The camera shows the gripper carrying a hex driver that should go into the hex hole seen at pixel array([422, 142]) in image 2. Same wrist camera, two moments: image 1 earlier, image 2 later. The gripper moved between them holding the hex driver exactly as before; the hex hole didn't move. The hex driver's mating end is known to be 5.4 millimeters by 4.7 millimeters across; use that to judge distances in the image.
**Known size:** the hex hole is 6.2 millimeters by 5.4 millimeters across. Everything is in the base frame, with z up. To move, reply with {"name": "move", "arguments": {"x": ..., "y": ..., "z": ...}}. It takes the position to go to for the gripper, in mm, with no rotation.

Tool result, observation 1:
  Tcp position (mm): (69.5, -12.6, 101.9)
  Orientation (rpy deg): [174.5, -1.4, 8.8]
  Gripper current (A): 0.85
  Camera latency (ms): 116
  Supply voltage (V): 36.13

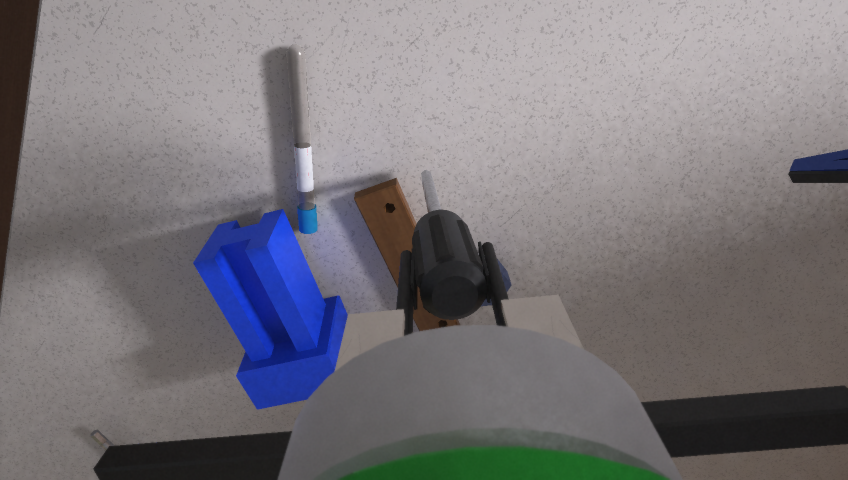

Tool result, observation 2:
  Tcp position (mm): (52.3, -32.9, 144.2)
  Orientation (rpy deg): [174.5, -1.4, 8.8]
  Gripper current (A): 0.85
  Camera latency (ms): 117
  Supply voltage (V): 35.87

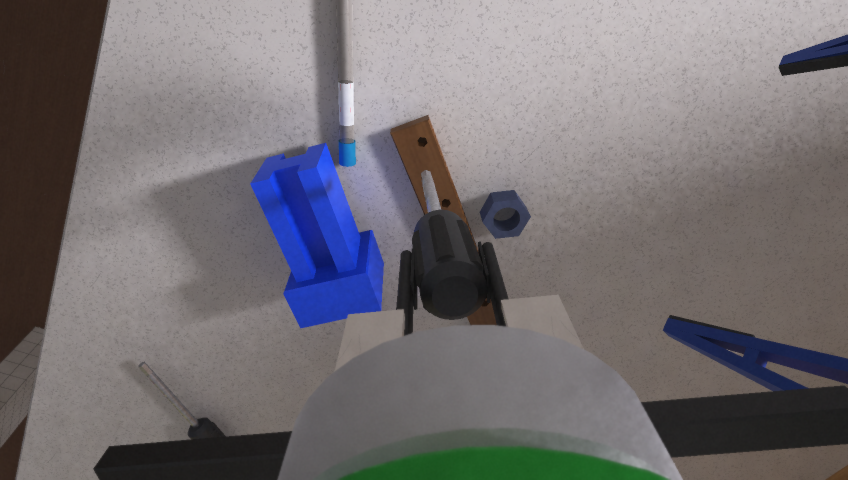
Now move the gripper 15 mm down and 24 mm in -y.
{"name": "move", "arguments": {"x": 52.3, "y": -56.9, "z": 129.2}}

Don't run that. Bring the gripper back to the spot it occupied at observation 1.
{"name": "move", "arguments": {"x": 69.5, "y": -12.6, "z": 101.9}}
